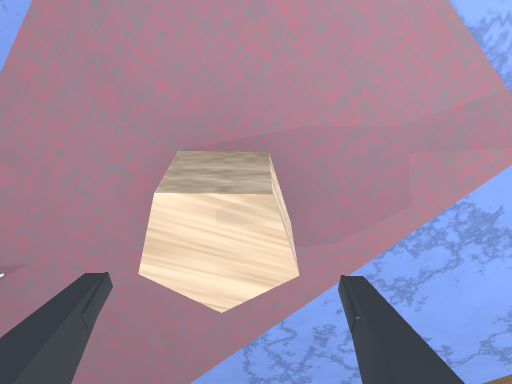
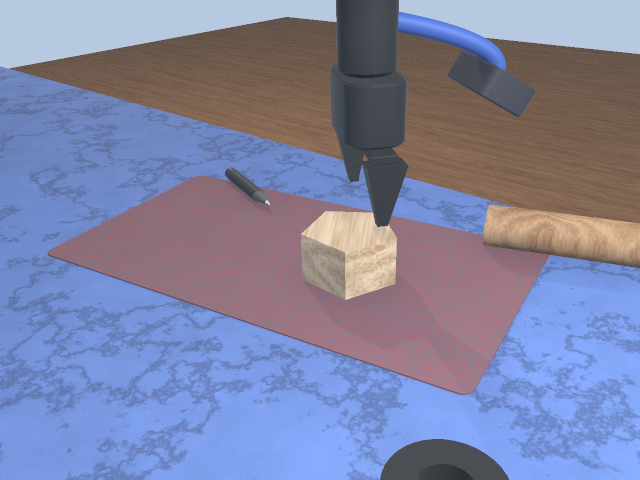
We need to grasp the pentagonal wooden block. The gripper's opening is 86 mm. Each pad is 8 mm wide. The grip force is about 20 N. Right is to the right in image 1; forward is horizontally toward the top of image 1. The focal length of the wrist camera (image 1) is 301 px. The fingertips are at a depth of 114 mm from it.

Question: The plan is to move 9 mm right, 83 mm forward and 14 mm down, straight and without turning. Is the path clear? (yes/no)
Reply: yes
